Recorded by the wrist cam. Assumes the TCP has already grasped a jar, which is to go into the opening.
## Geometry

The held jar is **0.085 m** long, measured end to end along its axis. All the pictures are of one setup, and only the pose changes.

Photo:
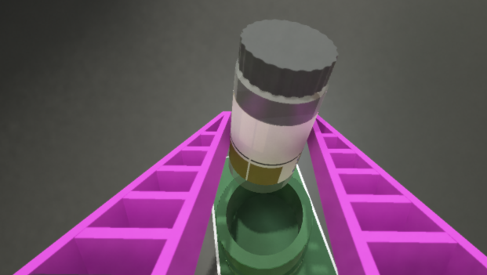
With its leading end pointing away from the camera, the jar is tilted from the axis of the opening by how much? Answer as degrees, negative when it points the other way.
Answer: -2.9
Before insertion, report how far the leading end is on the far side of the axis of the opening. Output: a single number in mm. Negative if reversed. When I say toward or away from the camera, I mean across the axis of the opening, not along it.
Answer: 17.8
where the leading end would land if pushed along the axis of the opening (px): [261, 184]

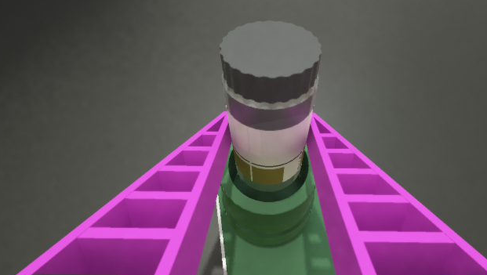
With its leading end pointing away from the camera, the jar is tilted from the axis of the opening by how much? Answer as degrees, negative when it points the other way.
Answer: 0.0
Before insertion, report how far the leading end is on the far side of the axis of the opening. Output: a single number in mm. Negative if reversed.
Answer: 0.0
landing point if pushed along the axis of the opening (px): [268, 161]

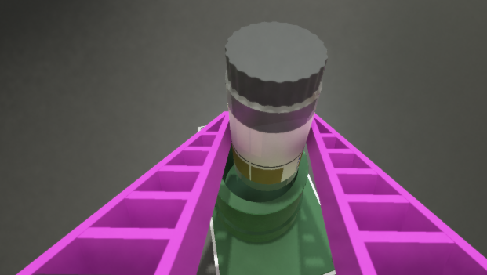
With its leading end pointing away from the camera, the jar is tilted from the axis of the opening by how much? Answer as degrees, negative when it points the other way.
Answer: 0.0
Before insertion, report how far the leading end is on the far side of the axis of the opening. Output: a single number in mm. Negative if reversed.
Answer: -0.8
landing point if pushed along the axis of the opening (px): [266, 164]

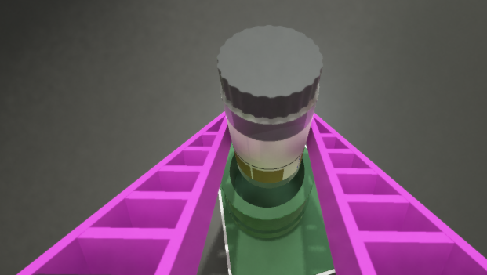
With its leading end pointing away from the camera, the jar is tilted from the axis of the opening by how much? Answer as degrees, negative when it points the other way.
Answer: 0.0
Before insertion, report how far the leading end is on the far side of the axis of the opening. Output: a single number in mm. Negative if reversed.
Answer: 2.2
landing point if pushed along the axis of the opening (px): [268, 164]

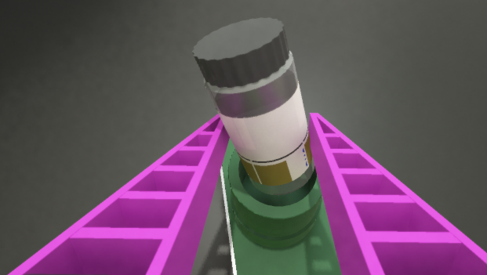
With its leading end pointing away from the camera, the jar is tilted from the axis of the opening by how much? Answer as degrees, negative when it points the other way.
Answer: -7.6
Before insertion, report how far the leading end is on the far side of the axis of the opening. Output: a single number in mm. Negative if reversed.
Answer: -3.9
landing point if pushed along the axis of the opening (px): [281, 172]
